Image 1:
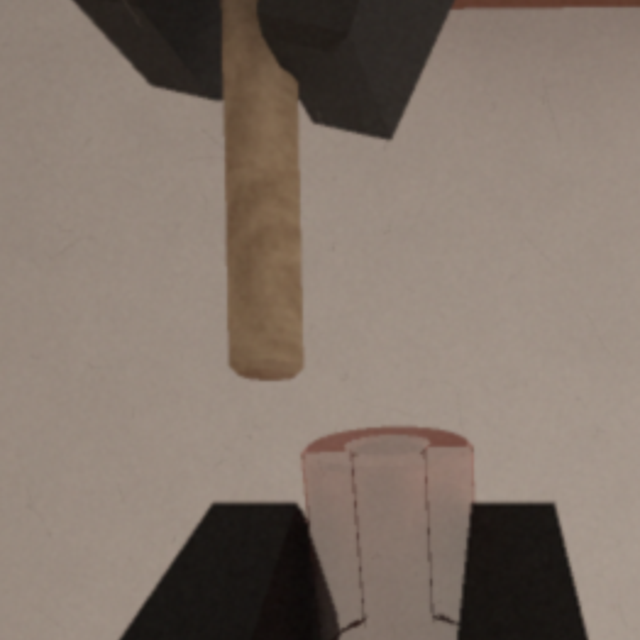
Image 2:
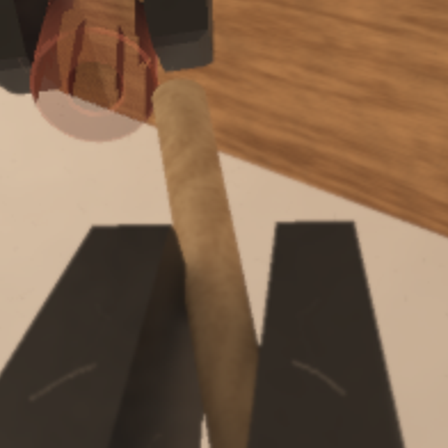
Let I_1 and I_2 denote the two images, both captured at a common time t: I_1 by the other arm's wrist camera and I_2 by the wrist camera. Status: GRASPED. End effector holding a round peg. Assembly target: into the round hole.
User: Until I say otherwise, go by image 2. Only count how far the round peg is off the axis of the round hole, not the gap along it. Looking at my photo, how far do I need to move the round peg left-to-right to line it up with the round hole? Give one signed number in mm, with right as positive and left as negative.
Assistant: -8 mm

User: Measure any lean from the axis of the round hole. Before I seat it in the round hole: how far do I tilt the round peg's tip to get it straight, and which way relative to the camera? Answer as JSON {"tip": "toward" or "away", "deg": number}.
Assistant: {"tip": "away", "deg": 21}

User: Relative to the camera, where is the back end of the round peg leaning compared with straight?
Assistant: Away from the camera

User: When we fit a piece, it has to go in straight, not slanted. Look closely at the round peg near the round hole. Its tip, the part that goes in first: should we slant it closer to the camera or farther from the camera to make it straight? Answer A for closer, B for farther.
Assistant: B

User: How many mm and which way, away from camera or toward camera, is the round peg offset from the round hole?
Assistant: 2 mm toward the camera.

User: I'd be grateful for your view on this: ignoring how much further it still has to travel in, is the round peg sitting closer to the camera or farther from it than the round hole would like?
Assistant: closer

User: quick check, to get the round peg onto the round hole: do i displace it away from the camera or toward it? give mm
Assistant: away from the camera, 2 mm

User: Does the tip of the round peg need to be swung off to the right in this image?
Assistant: Yes.

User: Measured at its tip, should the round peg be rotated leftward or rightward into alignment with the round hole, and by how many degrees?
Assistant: Rightward, 6°

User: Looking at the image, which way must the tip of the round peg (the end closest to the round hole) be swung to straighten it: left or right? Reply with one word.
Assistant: right
